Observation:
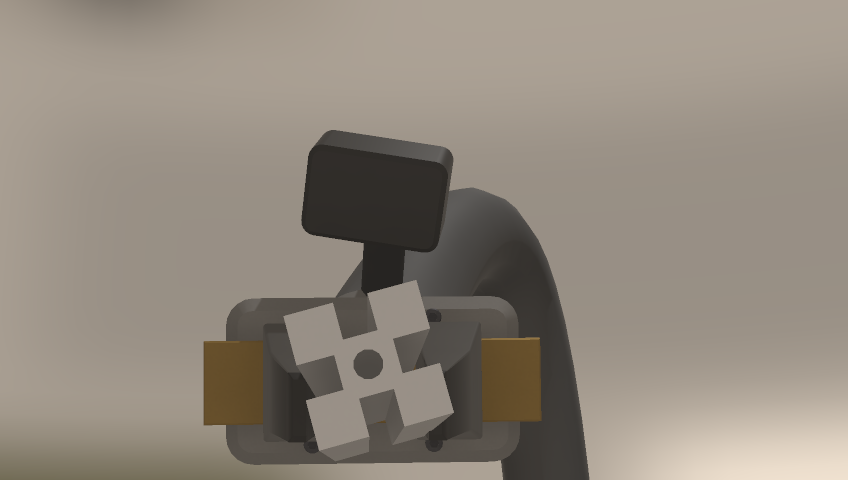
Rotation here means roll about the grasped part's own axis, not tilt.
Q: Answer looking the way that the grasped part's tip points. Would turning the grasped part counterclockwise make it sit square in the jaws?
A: Yes
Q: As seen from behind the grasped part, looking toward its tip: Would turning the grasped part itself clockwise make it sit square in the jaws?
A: No
